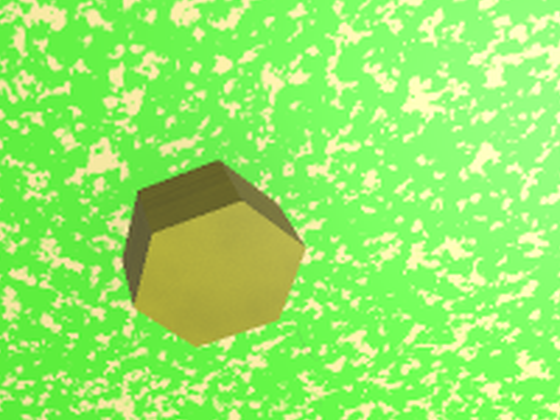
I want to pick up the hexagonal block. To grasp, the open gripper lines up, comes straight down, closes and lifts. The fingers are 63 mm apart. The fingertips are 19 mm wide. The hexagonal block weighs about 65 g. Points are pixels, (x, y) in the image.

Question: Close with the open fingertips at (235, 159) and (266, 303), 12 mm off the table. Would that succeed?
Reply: Yes.
